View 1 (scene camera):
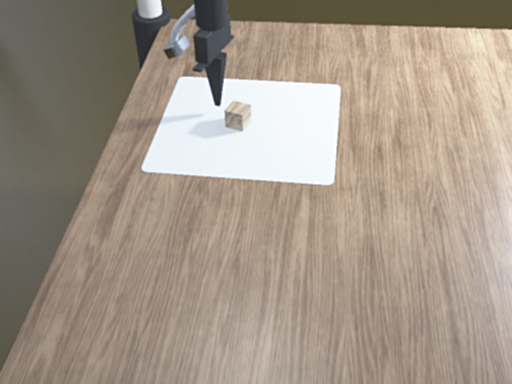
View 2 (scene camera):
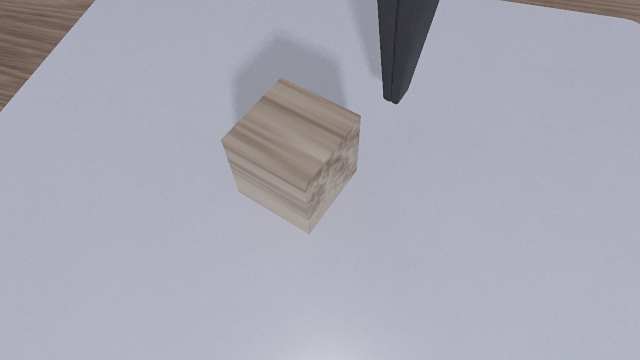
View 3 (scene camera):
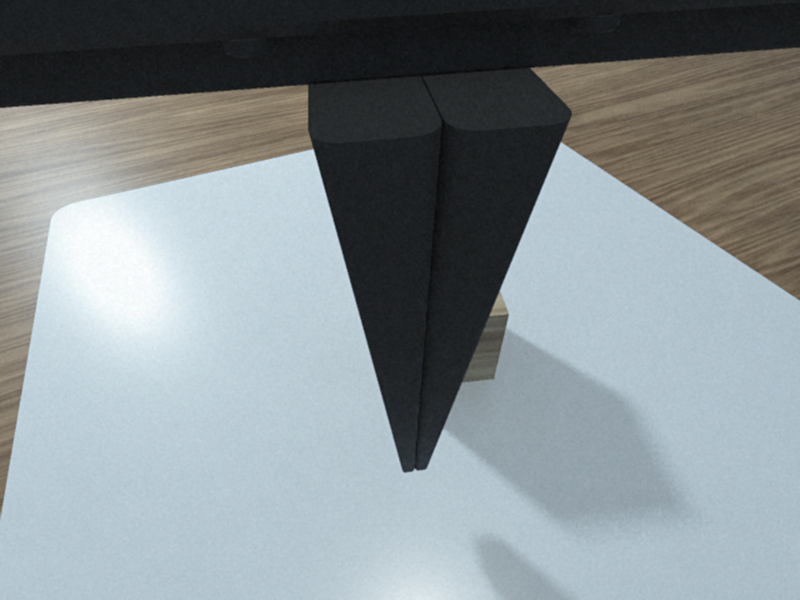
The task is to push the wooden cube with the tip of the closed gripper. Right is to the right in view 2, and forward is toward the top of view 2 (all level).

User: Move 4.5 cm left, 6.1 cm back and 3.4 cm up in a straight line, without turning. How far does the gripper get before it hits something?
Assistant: About 3.1 cm
